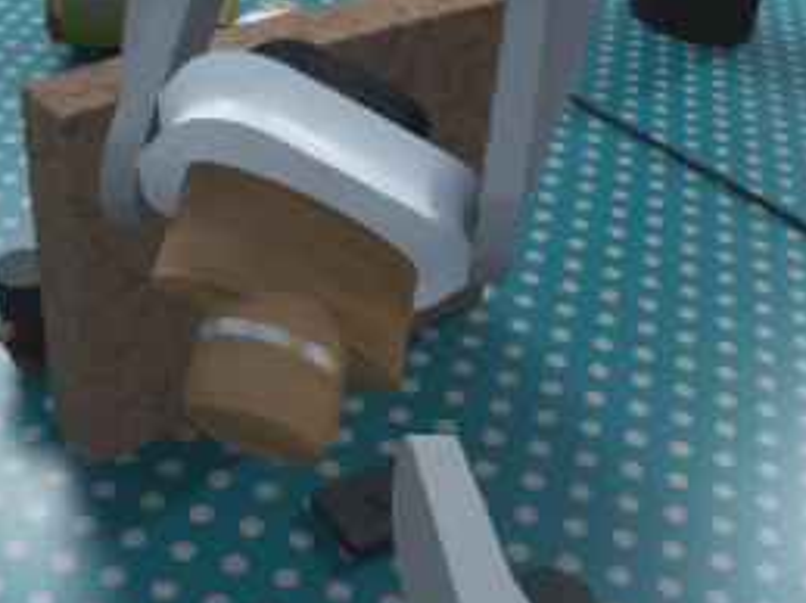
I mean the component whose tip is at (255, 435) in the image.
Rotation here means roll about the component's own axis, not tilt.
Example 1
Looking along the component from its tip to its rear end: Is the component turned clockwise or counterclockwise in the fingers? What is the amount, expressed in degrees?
31° clockwise

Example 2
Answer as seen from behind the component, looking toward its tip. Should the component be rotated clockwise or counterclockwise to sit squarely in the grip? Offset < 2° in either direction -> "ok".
clockwise

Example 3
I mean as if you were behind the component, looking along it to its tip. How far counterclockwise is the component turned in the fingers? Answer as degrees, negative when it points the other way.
31

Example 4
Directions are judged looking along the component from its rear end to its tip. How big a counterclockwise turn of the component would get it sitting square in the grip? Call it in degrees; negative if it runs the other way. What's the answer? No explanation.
-31
